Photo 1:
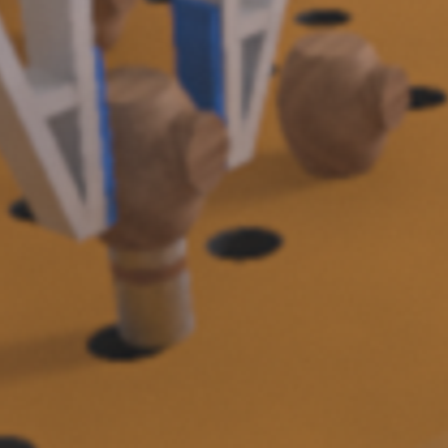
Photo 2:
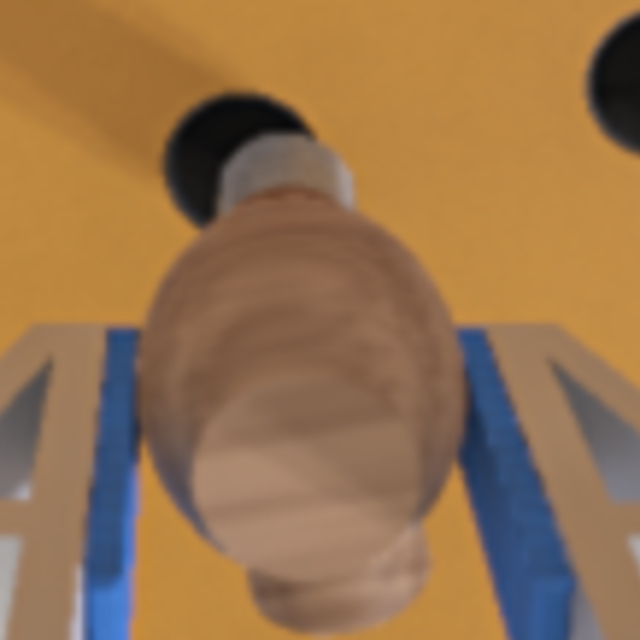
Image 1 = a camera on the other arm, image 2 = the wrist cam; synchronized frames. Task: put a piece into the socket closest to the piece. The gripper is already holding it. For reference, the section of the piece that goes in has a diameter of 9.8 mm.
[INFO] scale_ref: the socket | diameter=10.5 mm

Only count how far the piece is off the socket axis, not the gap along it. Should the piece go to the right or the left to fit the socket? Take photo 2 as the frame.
It should go to the left.
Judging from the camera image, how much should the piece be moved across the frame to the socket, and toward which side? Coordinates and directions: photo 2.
3.1 mm toward the left
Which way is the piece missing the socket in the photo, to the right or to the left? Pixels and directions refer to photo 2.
It's missing it to the right.
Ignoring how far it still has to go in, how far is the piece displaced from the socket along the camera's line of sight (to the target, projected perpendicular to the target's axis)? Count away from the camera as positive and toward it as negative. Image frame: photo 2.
+2.1 mm
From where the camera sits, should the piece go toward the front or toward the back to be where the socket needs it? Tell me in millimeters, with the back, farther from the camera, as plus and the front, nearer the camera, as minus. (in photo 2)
-2.1 mm
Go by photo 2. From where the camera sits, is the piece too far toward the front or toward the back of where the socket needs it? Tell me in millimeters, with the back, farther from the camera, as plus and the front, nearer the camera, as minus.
+2.1 mm
